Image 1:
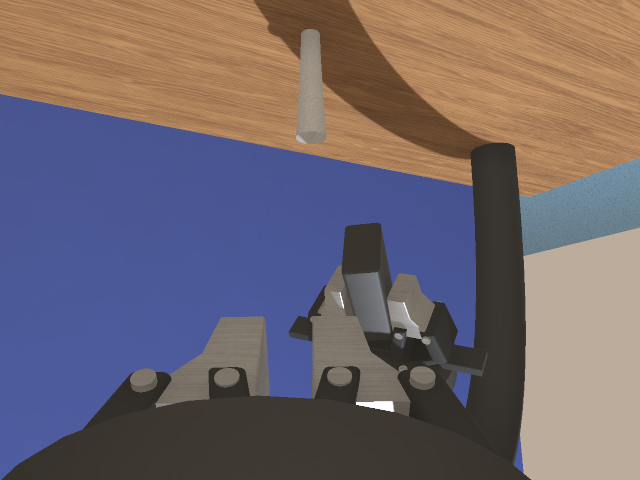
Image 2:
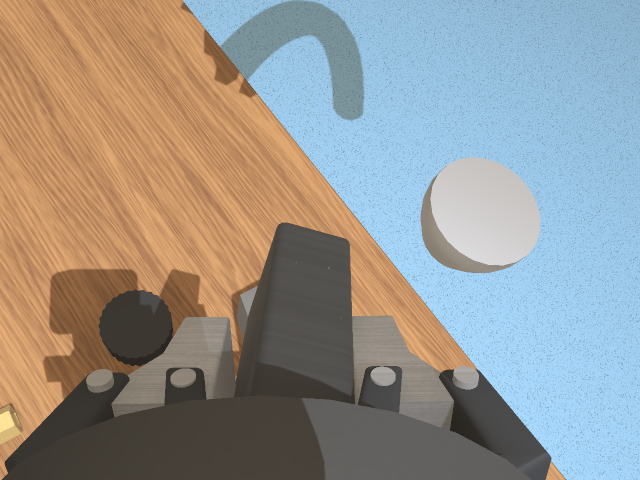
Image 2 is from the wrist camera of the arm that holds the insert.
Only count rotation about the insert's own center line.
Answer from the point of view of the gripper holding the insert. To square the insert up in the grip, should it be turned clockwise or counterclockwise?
counterclockwise
